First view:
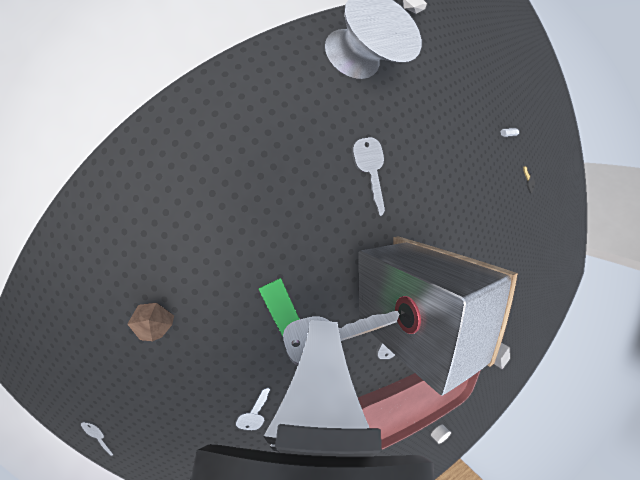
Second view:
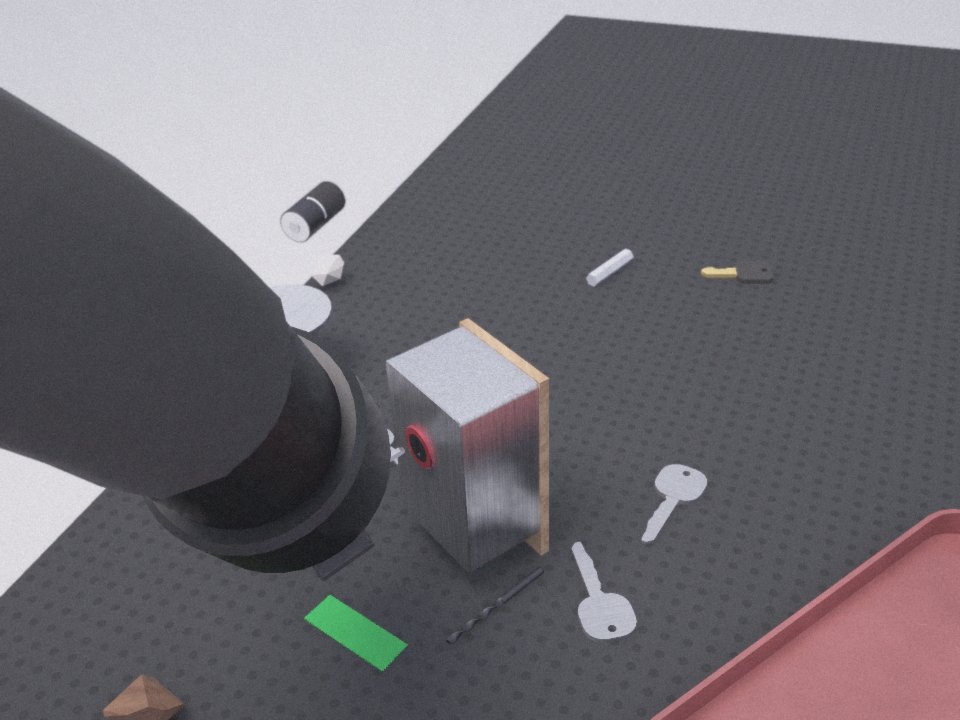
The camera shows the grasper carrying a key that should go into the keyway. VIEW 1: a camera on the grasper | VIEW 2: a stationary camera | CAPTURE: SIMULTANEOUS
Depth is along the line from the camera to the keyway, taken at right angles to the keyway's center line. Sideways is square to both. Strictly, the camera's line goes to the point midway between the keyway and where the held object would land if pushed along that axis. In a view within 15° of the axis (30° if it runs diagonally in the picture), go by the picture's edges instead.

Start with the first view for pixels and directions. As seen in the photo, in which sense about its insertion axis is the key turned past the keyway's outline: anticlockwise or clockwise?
clockwise
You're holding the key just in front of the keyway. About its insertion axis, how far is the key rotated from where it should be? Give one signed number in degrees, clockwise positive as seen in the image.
+25°
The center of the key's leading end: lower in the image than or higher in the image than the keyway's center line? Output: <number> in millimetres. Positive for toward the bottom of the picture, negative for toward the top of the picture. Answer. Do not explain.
-2.5
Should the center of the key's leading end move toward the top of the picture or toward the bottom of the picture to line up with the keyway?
down
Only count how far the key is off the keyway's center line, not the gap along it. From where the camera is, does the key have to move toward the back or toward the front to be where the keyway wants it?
back
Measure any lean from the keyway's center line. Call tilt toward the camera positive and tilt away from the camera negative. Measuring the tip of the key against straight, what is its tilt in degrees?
+4°
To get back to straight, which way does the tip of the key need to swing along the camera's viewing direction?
Away from the camera
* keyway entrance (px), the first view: (406, 315)
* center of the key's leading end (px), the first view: (397, 313)
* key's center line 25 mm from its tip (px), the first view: (353, 328)
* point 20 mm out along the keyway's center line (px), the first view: (374, 326)
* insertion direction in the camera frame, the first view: [0.94, -0.14, 0.32]
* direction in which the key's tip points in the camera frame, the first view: [0.95, -0.19, 0.26]
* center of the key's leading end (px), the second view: (403, 449)
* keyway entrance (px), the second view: (417, 448)
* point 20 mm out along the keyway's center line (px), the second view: (379, 467)
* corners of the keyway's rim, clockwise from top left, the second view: (415, 439), (418, 442), (420, 456), (416, 453)
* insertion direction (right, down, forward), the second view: [0.80, -0.38, 0.46]
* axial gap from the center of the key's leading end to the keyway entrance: 5.5 mm
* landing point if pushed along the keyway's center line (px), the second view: (414, 444)
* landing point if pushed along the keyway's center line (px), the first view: (406, 310)
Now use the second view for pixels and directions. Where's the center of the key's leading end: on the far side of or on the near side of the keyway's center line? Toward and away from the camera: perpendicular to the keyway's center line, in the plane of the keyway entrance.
far side
